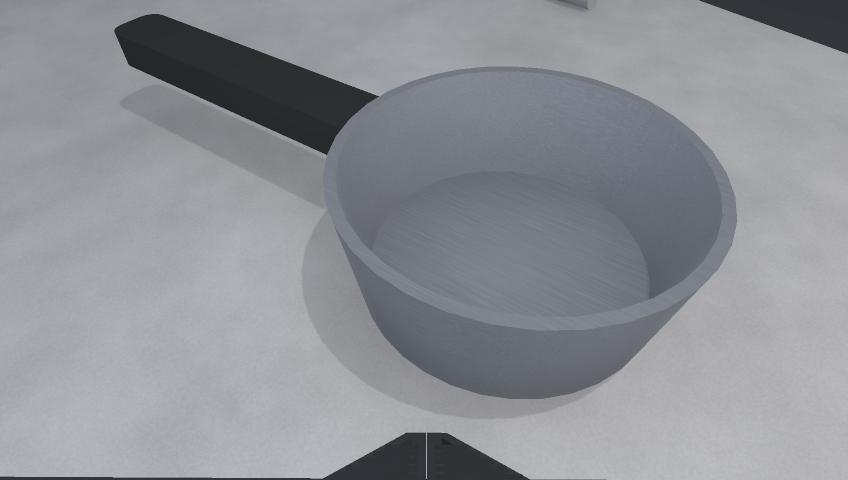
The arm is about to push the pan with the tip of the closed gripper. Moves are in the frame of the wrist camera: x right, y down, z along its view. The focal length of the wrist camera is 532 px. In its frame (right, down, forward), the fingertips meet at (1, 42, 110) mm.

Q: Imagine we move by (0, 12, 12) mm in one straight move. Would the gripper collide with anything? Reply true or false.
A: false

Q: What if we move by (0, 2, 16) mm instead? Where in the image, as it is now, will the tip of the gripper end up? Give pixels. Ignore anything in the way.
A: (426, 425)
